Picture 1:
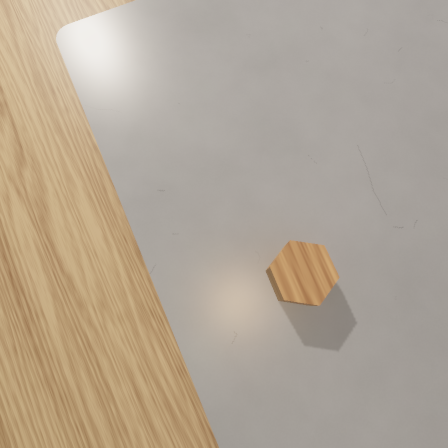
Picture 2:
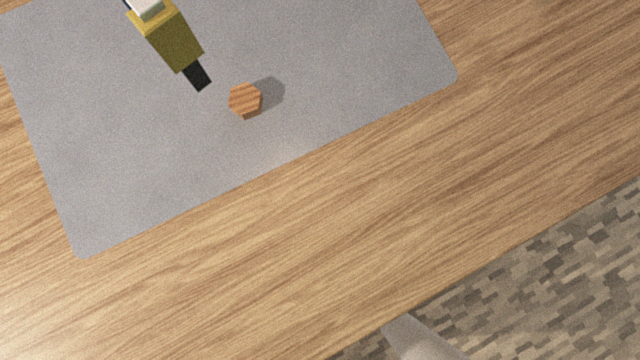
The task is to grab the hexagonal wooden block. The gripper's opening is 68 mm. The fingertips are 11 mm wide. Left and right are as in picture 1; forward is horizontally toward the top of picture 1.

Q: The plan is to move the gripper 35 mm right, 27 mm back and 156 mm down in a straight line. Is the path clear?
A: Yes.
